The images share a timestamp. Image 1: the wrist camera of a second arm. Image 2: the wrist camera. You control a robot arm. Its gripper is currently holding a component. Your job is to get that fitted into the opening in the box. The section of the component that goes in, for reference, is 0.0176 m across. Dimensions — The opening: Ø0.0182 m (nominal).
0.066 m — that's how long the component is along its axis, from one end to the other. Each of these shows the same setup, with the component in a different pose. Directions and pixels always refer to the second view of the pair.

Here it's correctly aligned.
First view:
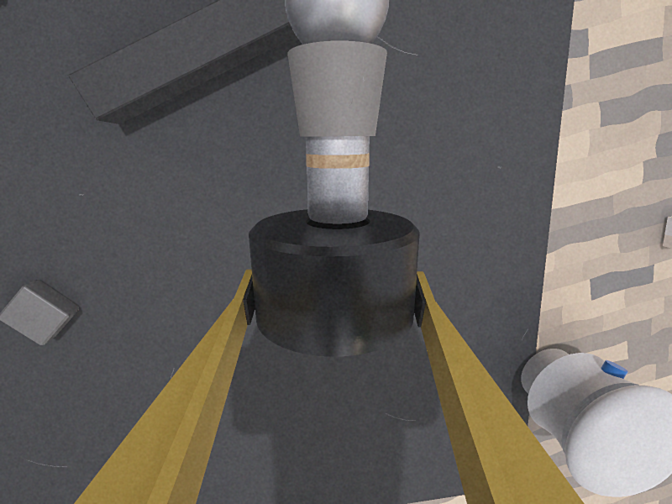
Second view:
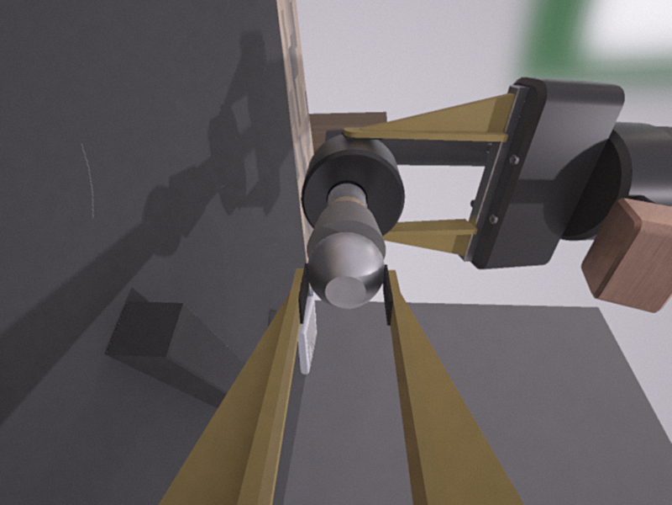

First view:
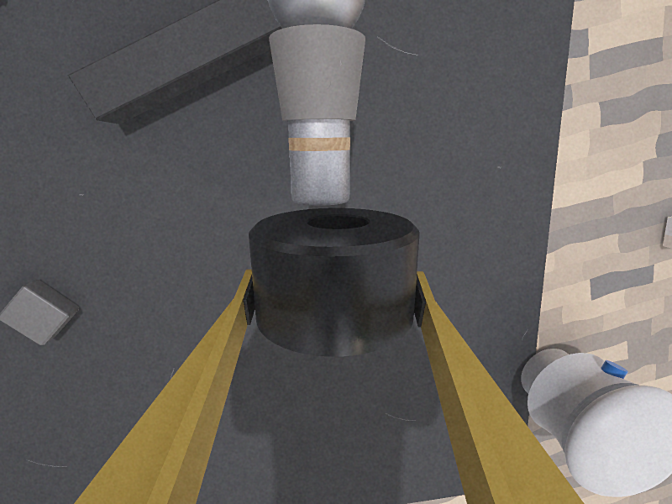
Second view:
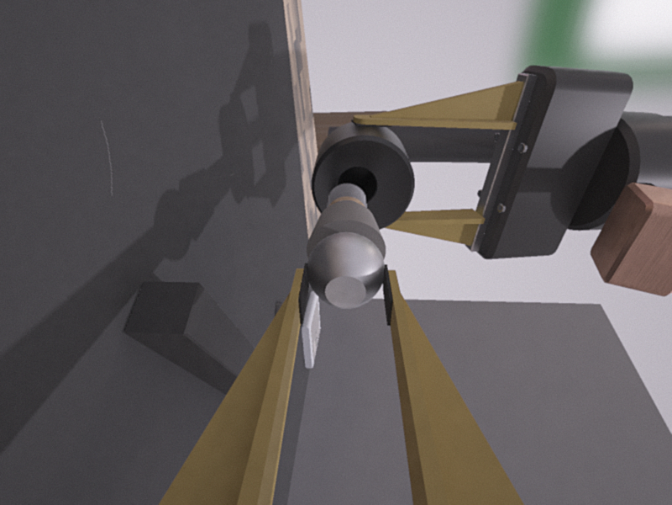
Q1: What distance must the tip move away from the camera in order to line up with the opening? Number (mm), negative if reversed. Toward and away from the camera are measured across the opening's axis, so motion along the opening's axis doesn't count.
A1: -4.7
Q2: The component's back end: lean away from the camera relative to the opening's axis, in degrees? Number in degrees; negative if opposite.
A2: 0
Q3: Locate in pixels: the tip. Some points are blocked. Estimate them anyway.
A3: [346, 201]
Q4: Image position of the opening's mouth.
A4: [357, 186]
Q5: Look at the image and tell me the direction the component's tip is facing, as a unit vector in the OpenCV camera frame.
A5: [0.03, -0.54, 0.84]
